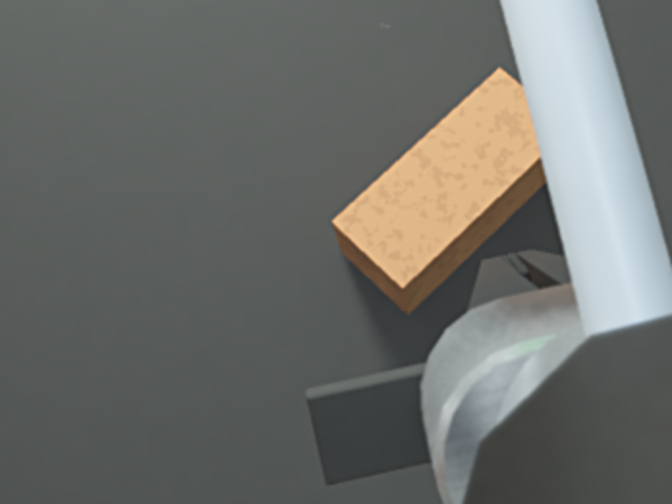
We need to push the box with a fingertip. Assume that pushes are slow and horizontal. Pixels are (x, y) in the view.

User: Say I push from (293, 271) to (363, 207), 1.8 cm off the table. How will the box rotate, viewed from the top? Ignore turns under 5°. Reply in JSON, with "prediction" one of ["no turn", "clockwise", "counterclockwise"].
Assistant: {"prediction": "clockwise"}
